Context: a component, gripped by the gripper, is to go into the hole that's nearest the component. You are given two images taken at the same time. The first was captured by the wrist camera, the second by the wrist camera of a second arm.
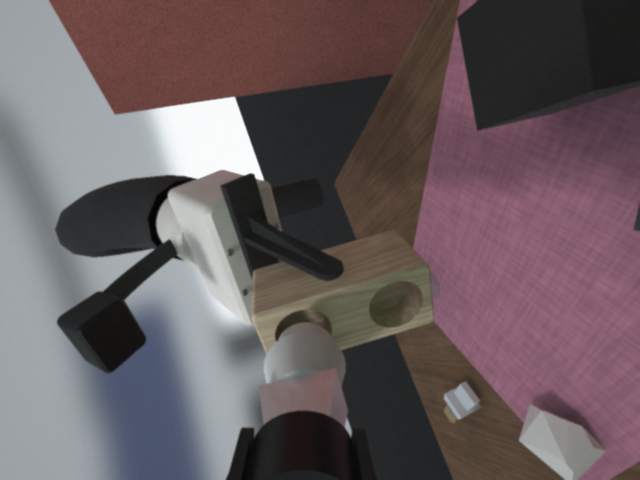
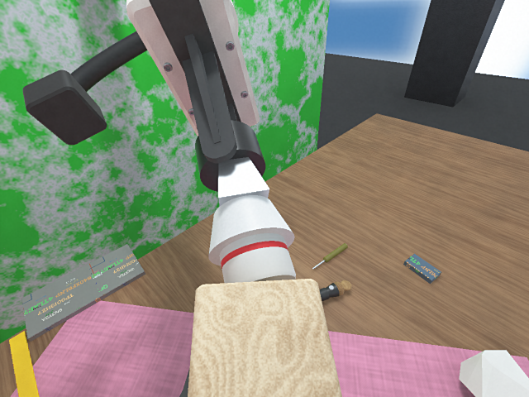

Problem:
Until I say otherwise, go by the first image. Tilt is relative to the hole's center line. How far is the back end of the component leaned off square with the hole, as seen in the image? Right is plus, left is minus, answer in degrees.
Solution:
-7.1°

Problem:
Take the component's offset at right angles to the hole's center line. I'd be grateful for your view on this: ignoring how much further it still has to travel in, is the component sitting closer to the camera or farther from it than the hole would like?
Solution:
farther

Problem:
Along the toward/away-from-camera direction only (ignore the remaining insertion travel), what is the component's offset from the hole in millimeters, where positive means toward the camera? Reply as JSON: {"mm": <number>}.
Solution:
{"mm": -3.5}

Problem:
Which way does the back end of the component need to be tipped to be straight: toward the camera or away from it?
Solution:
The back end needs to be tipped away from the camera.

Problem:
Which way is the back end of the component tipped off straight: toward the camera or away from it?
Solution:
The back end is tipped toward the camera.
